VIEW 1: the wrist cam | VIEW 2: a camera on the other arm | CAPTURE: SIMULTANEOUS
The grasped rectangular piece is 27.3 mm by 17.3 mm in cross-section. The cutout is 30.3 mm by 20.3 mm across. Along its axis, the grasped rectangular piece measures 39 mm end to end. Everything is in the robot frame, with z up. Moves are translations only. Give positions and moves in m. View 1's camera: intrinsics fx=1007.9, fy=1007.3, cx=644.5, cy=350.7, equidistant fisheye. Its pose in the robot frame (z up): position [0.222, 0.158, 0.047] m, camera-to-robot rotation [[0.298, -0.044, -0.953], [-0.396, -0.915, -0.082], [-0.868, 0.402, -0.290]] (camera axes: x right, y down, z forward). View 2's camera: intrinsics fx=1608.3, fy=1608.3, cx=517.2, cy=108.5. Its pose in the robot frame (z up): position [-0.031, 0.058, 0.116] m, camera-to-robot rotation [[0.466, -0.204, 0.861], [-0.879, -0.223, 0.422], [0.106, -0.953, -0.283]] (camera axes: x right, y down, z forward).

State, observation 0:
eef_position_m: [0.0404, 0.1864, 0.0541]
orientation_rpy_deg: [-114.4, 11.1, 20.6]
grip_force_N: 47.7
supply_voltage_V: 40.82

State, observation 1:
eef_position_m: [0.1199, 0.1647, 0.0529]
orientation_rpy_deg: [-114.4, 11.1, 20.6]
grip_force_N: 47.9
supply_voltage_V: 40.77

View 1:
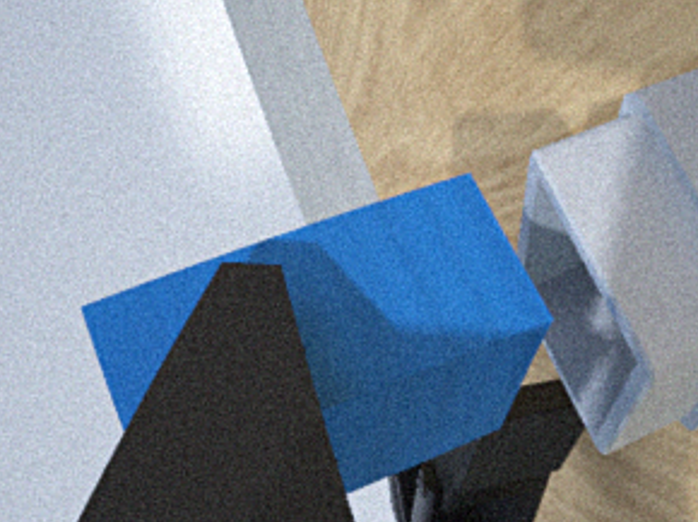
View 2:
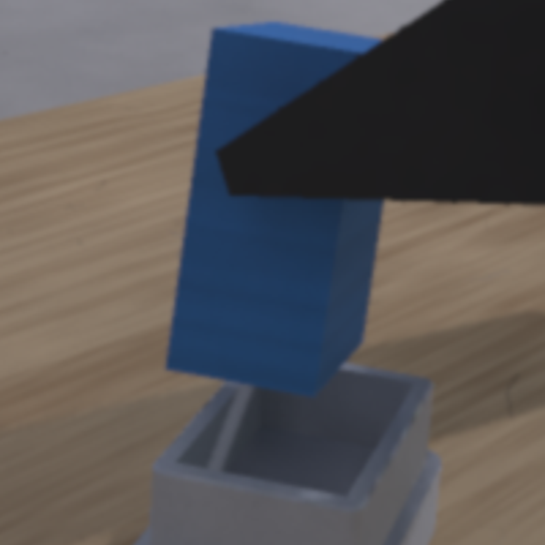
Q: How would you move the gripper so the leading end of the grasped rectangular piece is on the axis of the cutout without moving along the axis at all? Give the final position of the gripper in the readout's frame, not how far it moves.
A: [0.1211, 0.1601, 0.0529]
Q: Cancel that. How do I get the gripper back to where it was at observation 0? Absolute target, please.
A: [0.0404, 0.1864, 0.0541]
